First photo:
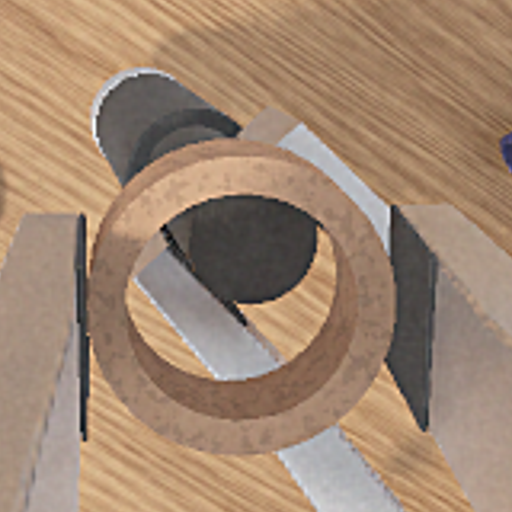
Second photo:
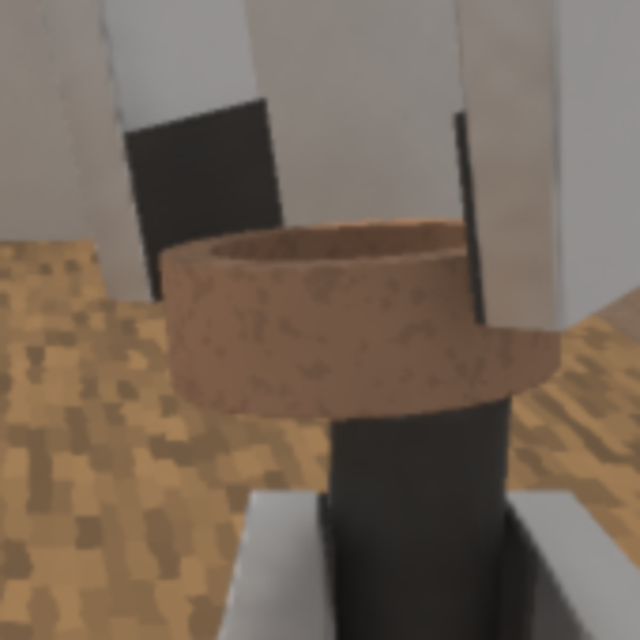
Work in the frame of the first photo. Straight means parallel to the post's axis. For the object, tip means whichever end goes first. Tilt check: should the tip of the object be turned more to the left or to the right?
left

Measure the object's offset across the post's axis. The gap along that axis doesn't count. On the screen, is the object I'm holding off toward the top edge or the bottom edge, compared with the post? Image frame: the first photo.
bottom

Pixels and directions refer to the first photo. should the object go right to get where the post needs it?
yes

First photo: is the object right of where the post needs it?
no

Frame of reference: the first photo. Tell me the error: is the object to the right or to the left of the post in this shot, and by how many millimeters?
To the left, 3.6 millimeters
